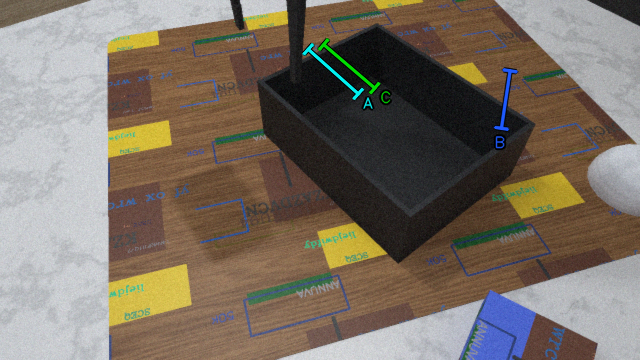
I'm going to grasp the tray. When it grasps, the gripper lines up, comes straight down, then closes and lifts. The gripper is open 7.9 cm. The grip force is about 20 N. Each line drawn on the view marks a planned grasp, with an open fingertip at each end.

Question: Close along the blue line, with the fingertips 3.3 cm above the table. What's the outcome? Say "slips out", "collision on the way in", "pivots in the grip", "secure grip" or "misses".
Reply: collision on the way in
